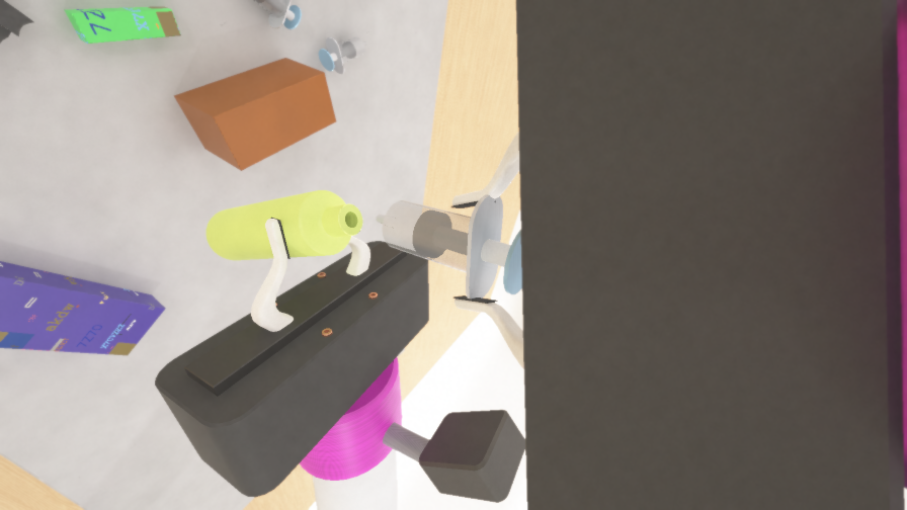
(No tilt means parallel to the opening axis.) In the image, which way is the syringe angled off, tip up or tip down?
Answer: Tip up
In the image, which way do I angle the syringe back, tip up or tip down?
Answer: Tip down
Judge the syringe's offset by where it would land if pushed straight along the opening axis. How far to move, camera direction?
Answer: 12 mm toward the camera.
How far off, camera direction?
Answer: 12 mm too far from the camera.
